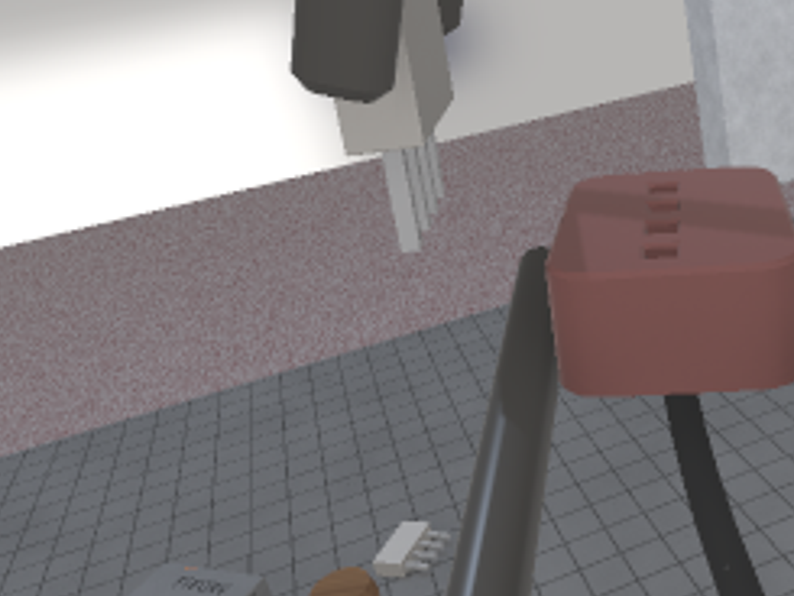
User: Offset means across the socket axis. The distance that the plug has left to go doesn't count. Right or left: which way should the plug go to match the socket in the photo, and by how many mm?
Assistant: Right, 31.4 mm
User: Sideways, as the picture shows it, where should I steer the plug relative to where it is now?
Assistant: Further right
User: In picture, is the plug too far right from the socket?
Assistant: No
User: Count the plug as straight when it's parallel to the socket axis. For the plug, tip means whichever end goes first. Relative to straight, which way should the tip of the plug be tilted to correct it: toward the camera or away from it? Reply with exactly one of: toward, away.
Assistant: away
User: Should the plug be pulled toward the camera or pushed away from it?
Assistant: pulled
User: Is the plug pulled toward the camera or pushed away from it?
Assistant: pushed
